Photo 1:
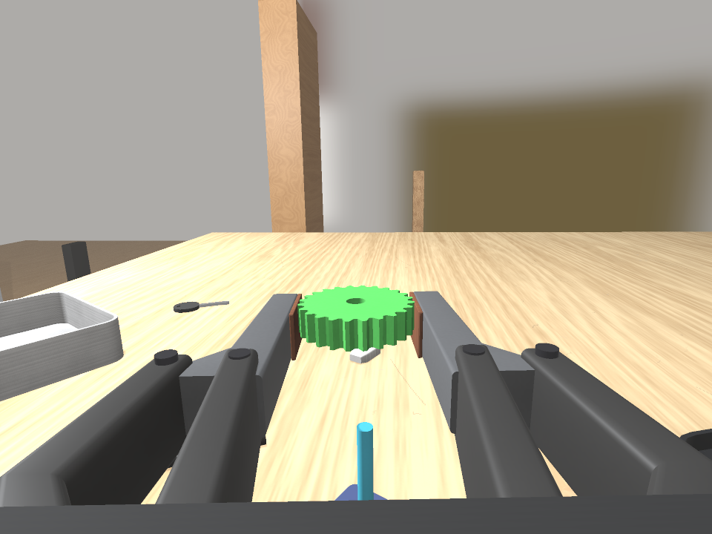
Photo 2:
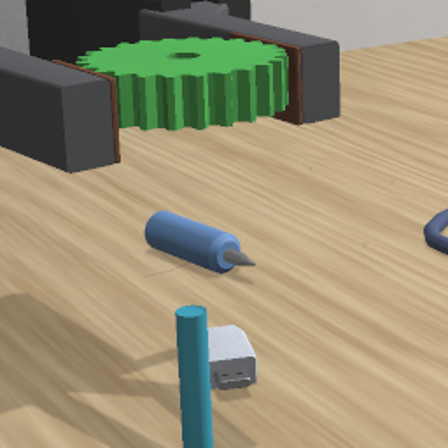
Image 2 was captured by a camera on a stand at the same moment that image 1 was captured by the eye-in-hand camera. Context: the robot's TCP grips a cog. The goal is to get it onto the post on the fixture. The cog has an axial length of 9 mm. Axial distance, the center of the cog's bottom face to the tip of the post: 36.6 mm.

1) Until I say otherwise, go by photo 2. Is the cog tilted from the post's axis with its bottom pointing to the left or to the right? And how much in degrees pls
0°

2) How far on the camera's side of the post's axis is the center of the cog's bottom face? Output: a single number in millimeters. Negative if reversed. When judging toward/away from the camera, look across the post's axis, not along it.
-3.0

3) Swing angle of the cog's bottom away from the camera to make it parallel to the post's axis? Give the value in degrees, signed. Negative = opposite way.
0
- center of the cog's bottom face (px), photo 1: [356, 327]
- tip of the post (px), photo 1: [364, 426]
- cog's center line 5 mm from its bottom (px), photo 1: [356, 312]
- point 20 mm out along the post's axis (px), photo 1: [364, 372]
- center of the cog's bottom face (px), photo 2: [184, 105]
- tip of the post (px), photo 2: [191, 311]
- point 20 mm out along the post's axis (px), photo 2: [185, 202]
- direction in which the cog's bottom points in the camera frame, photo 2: [0.01, 0.97, 0.24]
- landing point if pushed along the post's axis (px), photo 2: [195, 304]
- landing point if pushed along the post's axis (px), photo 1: [358, 430]

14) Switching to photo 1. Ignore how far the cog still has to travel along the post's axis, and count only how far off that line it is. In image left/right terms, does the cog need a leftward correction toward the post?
No

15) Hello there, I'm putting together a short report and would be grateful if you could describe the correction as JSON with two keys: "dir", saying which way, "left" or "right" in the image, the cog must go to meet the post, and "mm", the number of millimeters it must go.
{"dir": "right", "mm": 2.2}
